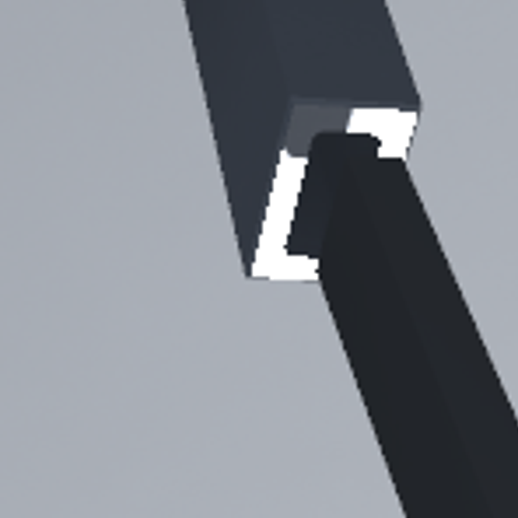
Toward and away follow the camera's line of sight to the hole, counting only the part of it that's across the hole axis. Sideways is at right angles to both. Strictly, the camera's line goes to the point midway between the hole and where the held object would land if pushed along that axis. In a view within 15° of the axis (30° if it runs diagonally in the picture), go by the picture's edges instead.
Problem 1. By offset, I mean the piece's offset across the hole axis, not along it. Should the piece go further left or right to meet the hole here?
left
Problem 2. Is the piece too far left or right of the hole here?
right
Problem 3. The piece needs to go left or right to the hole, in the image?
Left
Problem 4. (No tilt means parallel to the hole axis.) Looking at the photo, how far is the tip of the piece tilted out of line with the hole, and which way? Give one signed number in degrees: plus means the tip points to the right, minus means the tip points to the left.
-3.1°
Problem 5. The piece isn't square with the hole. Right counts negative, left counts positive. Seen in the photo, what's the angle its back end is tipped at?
-3.1°
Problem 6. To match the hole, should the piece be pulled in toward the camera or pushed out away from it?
Pushed out
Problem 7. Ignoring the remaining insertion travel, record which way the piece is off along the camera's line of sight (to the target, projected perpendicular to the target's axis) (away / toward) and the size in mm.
Toward, 2.7 mm
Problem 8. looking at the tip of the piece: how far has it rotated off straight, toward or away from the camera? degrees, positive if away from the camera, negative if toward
-1.6°
